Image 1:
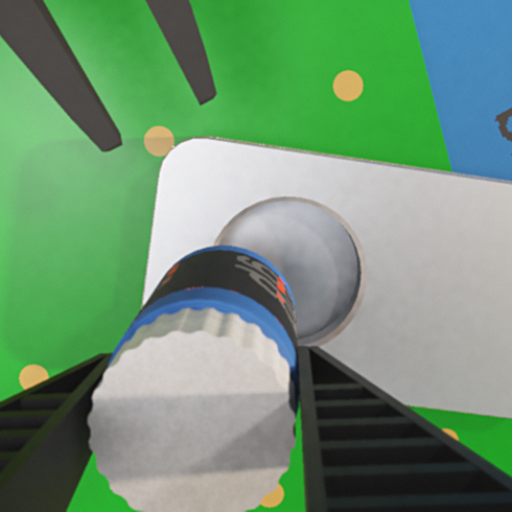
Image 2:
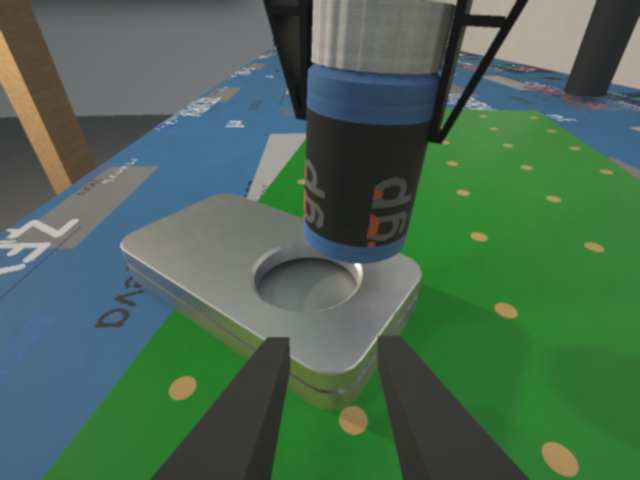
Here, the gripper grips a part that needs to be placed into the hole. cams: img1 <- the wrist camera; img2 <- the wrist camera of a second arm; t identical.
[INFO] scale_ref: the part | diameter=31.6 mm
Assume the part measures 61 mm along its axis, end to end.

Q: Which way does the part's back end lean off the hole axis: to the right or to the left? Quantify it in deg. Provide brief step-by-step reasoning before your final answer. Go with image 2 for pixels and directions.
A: Leading end at (353, 237)
50 mm back along its center line: (376, 58)
If it were straight, that would be at (362, 58)
The difference has a component of 13.6 px to the right
At about 4.3 px/mm, that's 13.6 / 4.3 = 3.2 mm
Its back end leans asin(3.2 / 50) = 4° that way, so its leading end points to the left
So: 4° right

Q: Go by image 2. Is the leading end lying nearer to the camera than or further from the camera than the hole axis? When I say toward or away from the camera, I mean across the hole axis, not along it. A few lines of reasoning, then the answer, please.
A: Image 2: leading end at (353, 237), hole at (306, 271)
Image 1: leading end at (224, 313), hole at (287, 276)
Let g be the gap along the axis, d the offset away from image 2's camera, and s the offset to the right in image 2
s ≈ 15.6 mm
In image 2 it looks 10.0 mm out along the axis: 0.78 g + 0.62 d - 0.05 s = 10.0
In image 1 it looks 3.9 mm out along the axis: 0.21 g + 0.96 d + 0.17 s = 3.9
Solving: g = 15.5 mm, d = -2.1 mm
So: nearer

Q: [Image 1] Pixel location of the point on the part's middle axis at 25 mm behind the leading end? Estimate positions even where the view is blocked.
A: (214, 350)

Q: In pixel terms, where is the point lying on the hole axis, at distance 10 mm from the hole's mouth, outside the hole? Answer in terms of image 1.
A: (289, 285)

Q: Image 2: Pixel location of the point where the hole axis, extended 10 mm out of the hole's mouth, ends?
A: (305, 248)

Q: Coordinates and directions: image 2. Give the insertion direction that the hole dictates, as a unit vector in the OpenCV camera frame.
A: [0.01, 0.83, 0.55]

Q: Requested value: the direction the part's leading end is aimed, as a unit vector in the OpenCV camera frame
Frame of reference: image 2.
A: [-0.05, 0.83, 0.55]

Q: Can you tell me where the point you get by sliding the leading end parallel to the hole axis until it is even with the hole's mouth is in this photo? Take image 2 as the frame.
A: (351, 275)

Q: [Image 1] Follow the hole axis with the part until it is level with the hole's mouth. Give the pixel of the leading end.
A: (225, 297)

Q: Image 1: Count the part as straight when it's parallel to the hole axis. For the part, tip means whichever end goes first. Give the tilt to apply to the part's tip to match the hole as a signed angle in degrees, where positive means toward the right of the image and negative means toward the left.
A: -3°

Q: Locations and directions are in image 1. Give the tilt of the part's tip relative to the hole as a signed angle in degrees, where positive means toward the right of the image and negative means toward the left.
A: +3°
